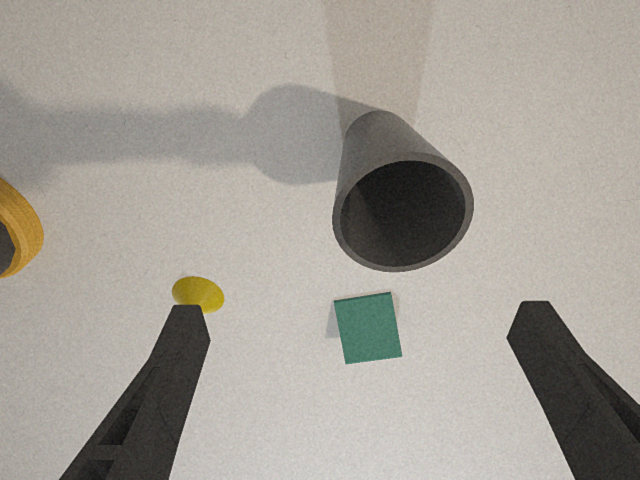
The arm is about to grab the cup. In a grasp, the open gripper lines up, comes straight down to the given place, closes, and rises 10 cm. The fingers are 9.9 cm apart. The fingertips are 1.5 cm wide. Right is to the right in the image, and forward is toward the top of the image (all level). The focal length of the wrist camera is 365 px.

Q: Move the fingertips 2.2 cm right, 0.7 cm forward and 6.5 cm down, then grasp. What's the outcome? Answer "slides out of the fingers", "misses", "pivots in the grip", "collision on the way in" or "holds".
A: holds
